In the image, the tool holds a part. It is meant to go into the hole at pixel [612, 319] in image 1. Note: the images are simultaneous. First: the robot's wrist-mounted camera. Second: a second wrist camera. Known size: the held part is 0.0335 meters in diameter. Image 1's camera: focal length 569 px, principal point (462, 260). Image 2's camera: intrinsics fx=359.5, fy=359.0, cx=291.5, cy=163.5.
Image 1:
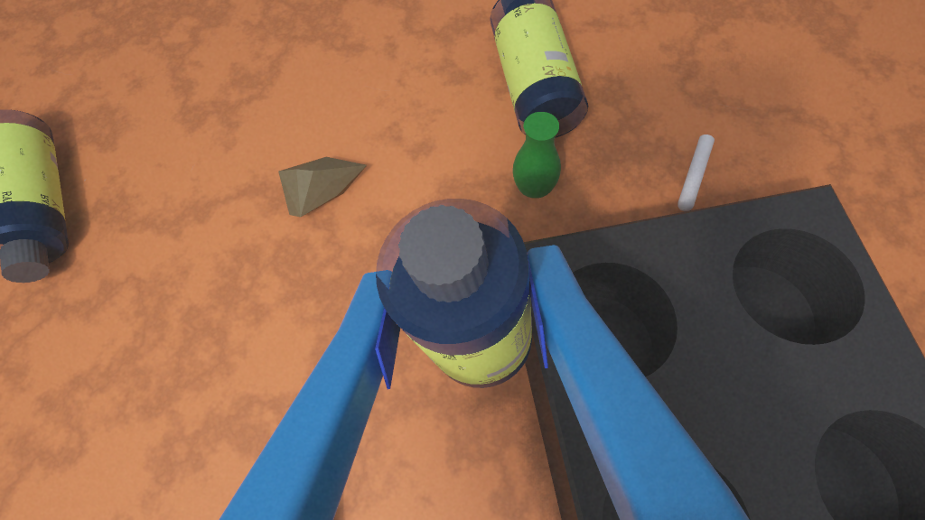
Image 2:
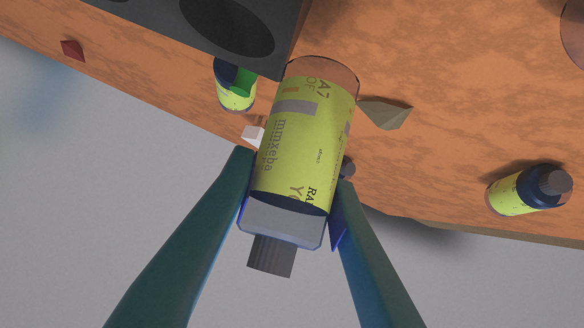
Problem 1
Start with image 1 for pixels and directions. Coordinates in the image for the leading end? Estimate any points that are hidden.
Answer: (481, 337)

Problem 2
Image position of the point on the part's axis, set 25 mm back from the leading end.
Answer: (473, 319)

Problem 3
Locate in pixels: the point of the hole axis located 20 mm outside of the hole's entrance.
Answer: (624, 298)

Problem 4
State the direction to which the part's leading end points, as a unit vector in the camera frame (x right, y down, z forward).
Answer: [0.12, 0.34, 0.93]

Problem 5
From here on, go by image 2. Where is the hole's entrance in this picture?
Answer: (227, 27)

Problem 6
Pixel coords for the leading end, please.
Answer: (322, 75)

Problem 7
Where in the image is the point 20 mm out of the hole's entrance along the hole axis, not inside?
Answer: (208, 68)

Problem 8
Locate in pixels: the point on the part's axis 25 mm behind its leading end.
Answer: (307, 128)

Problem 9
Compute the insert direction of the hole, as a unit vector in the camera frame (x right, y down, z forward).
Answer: [0.35, -0.92, 0.20]

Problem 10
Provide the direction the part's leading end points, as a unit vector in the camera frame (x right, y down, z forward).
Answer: [0.26, -0.93, 0.26]

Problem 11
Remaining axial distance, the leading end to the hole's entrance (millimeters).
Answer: 2.6 mm

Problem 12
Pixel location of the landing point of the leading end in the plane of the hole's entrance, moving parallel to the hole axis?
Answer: (324, 70)

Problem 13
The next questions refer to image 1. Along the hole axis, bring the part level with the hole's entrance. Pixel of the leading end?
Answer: (481, 339)

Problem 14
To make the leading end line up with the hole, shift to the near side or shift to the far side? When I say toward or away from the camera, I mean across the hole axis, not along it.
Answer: Far side

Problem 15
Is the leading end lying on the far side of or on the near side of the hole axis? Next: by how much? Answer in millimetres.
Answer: Near side, 18.8 mm

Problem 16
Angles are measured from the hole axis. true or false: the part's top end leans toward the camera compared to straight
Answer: true

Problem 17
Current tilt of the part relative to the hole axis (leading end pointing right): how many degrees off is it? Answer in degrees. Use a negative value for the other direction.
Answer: 2

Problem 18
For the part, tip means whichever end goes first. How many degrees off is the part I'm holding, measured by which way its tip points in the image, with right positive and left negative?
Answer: 2°
